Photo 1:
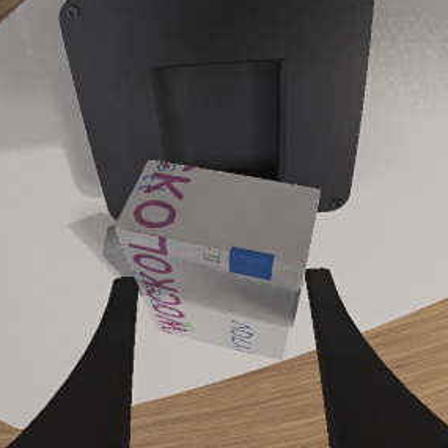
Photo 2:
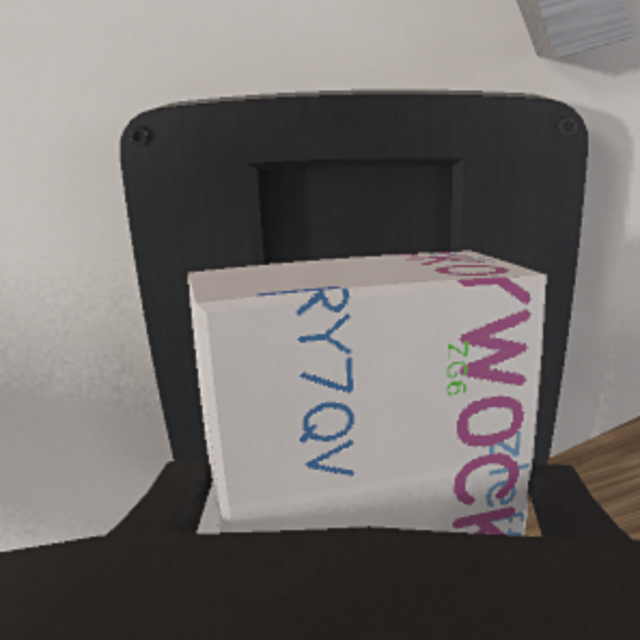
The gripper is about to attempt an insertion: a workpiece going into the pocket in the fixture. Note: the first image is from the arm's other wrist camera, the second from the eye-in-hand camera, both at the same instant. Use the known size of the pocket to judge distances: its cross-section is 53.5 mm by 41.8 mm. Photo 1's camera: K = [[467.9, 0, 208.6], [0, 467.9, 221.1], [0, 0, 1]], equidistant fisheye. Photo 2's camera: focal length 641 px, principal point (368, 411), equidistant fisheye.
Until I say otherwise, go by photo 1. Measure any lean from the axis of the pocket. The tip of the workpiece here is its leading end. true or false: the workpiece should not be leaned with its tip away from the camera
false
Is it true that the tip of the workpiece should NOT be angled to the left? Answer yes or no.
no
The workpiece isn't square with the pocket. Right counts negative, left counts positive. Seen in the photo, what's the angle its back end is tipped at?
18°
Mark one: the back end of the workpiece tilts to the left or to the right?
left
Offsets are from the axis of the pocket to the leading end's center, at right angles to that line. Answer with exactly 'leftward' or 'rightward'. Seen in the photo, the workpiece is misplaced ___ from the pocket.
rightward
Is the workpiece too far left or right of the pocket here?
right
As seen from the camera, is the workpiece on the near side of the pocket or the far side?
near
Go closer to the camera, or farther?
Farther.
